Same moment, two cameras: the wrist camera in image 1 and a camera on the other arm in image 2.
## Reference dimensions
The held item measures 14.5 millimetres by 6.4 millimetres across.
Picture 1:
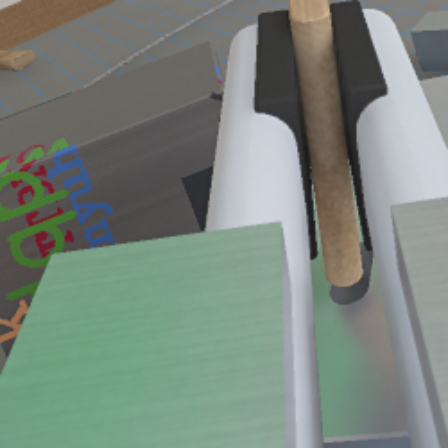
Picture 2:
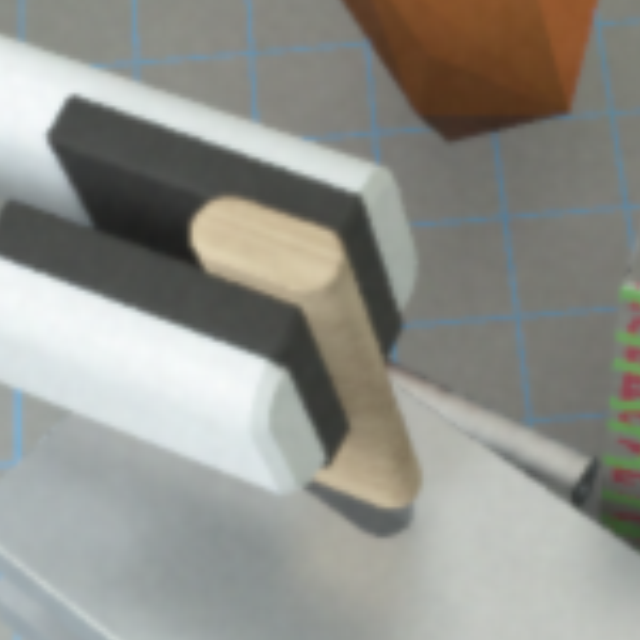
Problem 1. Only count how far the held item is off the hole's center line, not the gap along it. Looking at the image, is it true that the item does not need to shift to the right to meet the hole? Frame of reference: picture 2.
Yes

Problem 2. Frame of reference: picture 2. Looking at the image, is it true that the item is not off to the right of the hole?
No

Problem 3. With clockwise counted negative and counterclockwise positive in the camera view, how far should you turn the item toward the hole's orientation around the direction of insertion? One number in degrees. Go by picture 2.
-14°

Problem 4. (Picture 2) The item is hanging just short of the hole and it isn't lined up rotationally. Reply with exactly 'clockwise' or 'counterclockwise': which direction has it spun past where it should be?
counterclockwise

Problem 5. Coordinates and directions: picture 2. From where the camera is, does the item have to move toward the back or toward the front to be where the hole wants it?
front

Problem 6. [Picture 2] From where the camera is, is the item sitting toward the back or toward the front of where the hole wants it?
back

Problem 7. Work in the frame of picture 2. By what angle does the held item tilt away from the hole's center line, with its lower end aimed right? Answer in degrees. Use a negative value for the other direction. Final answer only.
+8

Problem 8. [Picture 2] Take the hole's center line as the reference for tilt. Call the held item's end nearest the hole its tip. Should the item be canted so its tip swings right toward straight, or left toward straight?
Left

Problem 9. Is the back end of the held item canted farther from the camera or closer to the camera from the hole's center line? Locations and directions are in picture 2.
closer

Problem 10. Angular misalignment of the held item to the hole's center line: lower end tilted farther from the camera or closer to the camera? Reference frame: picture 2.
farther

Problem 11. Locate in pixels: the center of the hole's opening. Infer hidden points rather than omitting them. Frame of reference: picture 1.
(352, 271)

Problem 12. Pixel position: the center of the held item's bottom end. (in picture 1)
(342, 257)

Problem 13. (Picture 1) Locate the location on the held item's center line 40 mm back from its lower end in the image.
(314, 47)

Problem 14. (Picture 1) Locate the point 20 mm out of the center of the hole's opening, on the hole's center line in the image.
(318, 172)

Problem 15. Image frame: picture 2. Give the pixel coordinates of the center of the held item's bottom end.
(361, 469)

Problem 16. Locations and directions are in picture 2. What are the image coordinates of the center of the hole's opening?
(354, 489)

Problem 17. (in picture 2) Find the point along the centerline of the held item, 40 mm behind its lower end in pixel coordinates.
(285, 286)

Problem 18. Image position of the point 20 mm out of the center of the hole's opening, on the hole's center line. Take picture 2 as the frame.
(344, 383)

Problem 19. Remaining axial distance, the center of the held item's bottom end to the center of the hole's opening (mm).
2.9 mm

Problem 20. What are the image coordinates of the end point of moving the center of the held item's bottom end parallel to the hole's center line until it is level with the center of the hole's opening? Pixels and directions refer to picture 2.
(362, 483)

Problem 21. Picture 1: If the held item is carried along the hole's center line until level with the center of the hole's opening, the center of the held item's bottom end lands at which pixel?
(346, 271)
